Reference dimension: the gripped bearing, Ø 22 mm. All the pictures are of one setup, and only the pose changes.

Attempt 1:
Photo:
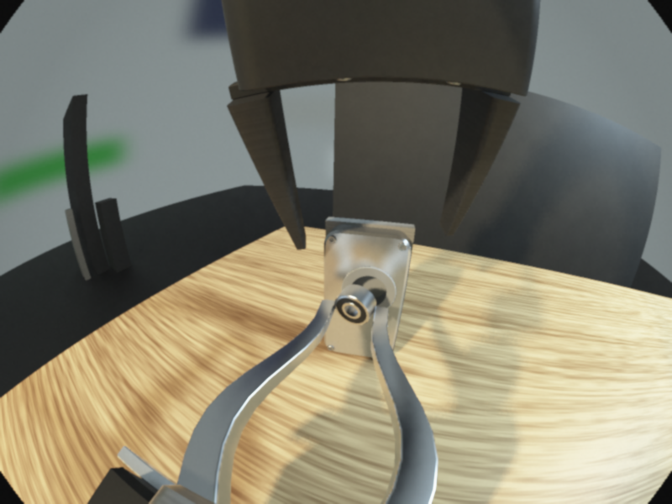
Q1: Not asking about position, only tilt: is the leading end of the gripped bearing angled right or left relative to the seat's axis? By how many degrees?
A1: 15° right
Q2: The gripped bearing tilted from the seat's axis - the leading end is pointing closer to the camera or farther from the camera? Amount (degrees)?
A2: 11° closer
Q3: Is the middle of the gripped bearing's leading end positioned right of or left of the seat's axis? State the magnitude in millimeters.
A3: 4.5 mm left
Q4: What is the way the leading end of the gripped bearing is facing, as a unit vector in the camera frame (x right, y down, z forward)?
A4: [0.48, -0.48, 0.73]

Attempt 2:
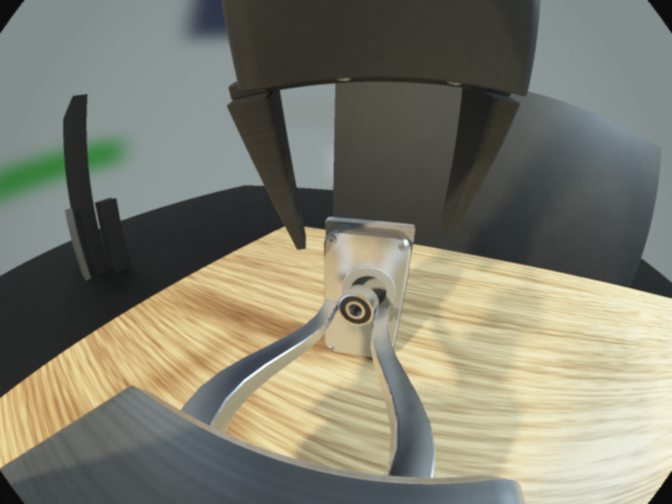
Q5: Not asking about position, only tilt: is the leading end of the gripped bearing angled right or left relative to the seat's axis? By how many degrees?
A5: 11° right
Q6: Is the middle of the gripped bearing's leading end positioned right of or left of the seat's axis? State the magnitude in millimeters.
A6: 3.2 mm left
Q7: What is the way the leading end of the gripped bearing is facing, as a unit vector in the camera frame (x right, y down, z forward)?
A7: [0.40, -0.34, 0.85]

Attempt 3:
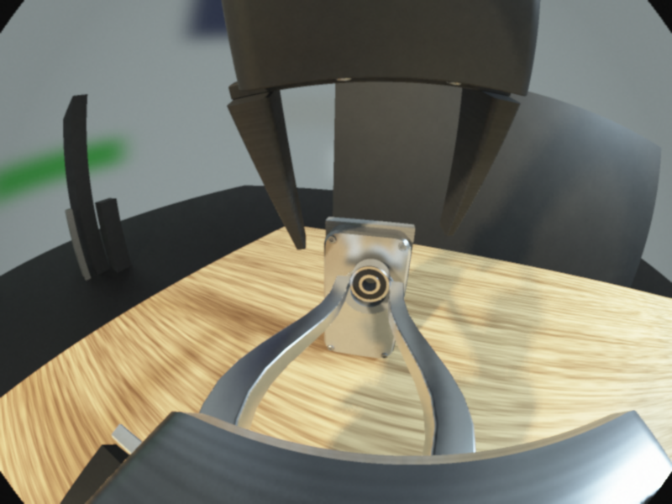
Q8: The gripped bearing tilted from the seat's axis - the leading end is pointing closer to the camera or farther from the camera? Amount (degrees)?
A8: 3° farther
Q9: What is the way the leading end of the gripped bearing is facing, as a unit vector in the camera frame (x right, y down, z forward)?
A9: [0.22, -0.33, 0.92]

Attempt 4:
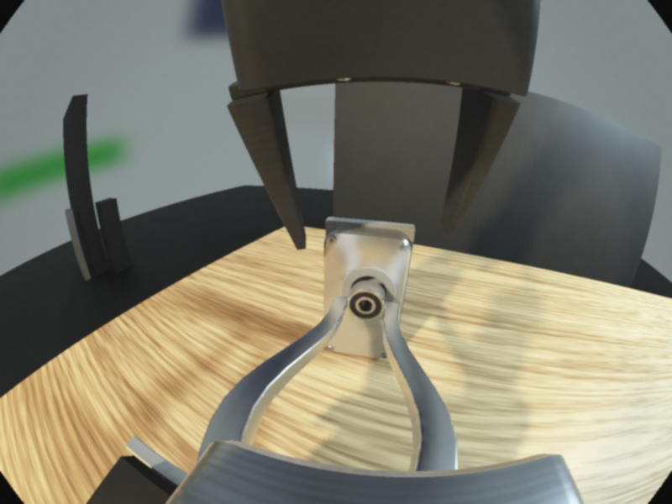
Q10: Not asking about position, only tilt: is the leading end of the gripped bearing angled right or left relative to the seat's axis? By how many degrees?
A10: 0°
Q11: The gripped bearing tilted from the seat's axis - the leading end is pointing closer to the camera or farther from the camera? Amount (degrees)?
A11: 0°
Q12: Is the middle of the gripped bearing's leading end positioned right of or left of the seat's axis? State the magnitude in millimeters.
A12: 0.0 mm
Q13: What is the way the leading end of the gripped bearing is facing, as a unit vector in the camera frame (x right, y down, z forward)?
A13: [0.22, -0.38, 0.90]
